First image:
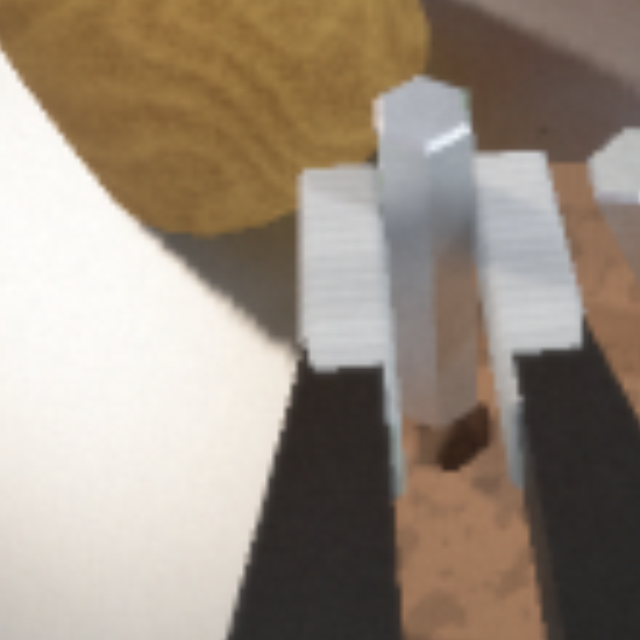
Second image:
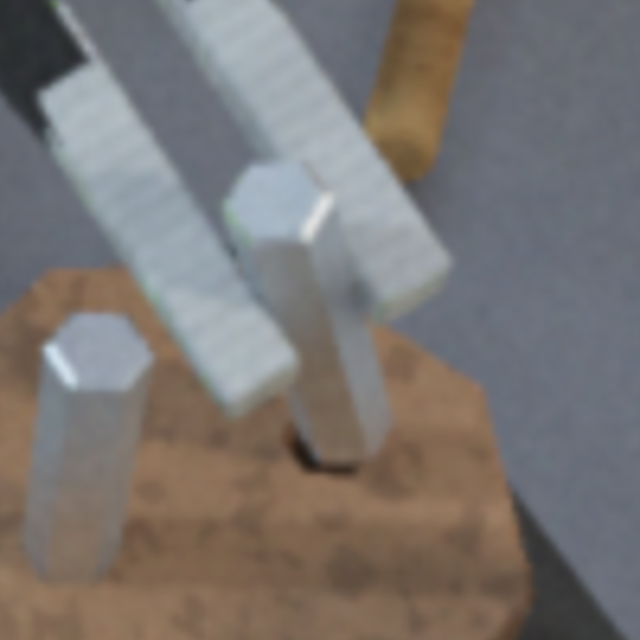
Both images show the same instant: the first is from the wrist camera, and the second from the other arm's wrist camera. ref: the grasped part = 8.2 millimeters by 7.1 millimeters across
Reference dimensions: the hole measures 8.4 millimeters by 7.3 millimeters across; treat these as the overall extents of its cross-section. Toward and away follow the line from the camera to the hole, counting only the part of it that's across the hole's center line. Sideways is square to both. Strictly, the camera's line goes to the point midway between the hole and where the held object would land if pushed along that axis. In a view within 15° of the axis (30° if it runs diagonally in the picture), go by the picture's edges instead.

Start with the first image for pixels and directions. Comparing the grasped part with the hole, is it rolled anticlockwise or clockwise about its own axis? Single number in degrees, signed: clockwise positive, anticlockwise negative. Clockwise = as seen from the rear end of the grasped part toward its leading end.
0
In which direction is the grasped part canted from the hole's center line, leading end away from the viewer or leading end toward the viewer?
Away
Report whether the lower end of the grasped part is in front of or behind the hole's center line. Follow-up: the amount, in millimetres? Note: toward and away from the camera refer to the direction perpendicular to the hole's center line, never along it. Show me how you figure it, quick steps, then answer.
The first image: leading end at (435, 395), hole at (453, 434)
The second image: leading end at (346, 428), hole at (327, 440)
Let g be the gap along the axis, d the offset away from the first image's camera, and s the offset to the right in the first image
s ≈ 0.8 mm
In the first image it looks 3.8 mm out along the axis: 0.62 g + 0.79 d = 3.8
In the second image it looks 1.4 mm out along the axis: 0.6 g - 0.29 d - 0.75 s = 1.4
Solving: g = 4.1 mm, d = 1.6 mm
Answer: Behind, 1.6 mm
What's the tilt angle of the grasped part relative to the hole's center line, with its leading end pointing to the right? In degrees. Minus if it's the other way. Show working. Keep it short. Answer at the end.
Leading end at (435, 395)
30 mm back along its center line: (425, 175)
If it were straight, that would be at (296, 195)
The difference has a component of 116.8 px to the right
At about 12.85 px/mm, that's 116.8 / 12.85 = 9.1 mm
Its rear end leans asin(9.1 / 30) = 18° that way, so its leading end points to the left
Answer: -18
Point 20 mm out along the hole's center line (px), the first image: (367, 313)
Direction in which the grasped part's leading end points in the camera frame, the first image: [0.10, 0.77, 0.63]
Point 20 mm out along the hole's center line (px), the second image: (368, 296)
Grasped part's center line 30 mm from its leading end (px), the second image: (292, 251)
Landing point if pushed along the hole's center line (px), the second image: (338, 456)
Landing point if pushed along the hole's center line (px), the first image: (452, 418)
